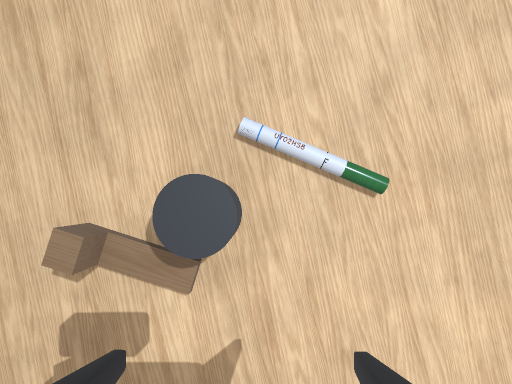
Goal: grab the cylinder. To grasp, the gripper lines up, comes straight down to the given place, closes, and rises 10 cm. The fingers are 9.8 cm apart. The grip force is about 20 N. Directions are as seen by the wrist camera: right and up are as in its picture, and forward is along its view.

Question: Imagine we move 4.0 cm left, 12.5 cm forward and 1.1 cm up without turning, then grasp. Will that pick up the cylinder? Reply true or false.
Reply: false

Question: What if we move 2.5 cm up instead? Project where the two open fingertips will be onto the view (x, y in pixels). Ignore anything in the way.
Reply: (126, 300) and (354, 301)

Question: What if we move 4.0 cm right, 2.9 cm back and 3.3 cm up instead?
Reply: (207, 306) and (500, 307)

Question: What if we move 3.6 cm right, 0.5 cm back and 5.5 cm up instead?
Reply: (208, 232) and (446, 232)

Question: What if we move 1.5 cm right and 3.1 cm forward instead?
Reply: (178, 328) and (364, 329)

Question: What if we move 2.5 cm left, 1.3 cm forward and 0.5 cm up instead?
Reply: (84, 334) and (291, 336)
